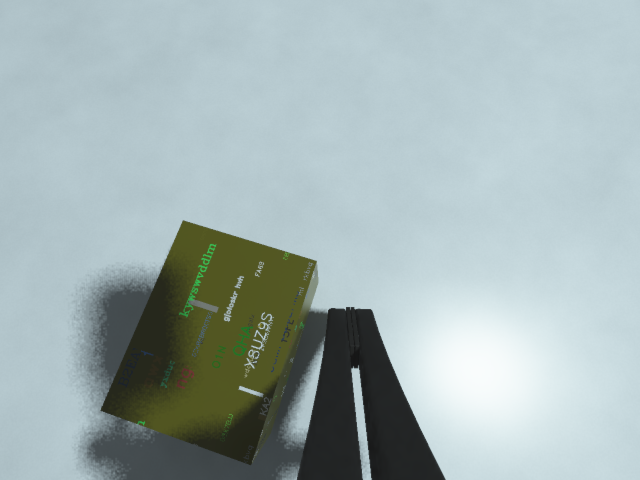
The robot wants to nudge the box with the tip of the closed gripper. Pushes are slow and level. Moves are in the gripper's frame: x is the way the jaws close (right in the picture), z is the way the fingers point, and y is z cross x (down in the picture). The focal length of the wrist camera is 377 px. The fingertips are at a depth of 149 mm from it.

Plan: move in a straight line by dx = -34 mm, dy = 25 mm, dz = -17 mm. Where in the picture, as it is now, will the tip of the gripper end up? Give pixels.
(260, 396)

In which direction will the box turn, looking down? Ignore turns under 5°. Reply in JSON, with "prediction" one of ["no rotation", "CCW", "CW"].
{"prediction": "CW"}
